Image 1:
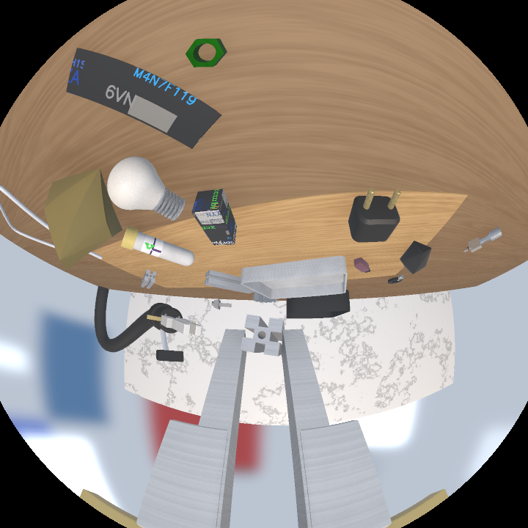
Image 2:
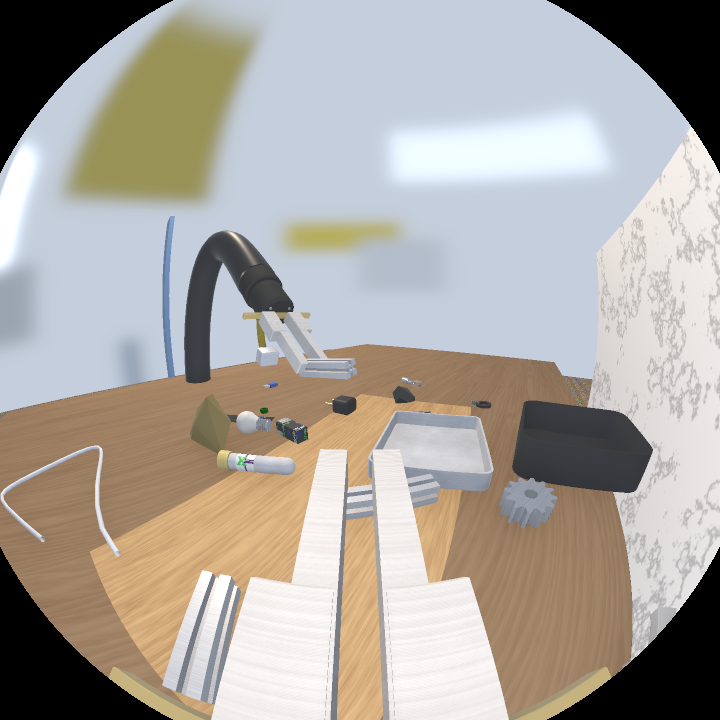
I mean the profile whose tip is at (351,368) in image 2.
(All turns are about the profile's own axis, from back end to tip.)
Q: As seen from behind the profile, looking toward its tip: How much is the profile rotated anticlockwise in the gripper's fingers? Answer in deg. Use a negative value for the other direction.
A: -9.2
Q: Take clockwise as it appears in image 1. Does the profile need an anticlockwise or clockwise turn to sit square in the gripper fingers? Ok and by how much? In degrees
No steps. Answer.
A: Anticlockwise, 9.2°
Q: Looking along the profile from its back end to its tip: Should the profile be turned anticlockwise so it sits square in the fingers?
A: Yes
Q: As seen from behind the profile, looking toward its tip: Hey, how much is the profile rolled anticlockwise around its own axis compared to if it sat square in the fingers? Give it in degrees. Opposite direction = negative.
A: -9.2
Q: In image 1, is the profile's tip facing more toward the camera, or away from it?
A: Away
